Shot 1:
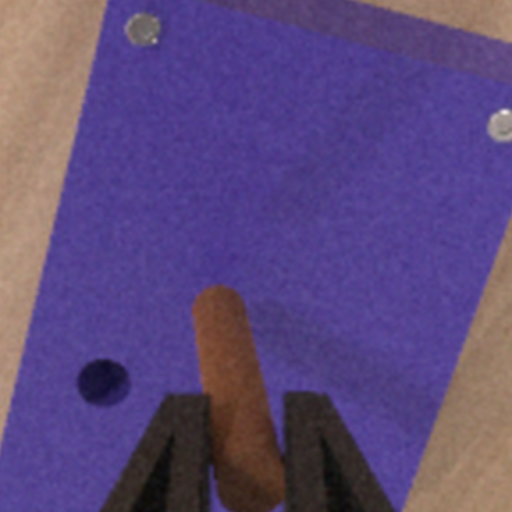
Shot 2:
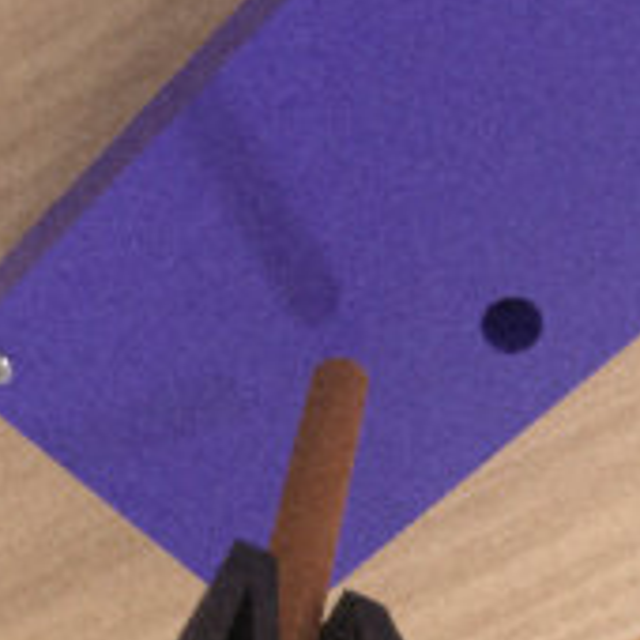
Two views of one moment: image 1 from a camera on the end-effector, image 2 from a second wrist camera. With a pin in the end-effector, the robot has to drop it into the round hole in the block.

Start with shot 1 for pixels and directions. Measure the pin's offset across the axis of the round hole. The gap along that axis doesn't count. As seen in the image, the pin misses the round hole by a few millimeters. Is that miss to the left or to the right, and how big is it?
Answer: To the right, 15.9 mm
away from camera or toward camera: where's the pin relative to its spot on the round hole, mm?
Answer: toward camera, 15.8 mm
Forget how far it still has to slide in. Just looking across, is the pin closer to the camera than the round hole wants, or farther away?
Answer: closer
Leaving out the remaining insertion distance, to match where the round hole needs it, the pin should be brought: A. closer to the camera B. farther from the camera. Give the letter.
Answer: B
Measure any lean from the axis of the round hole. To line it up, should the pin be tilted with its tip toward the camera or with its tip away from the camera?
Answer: Tilt it 6° with its tip toward the camera.
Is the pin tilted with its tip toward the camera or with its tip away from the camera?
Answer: It's tilted 6° with its tip away from the camera.
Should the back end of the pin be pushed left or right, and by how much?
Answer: Left, 2°
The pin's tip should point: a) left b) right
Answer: b
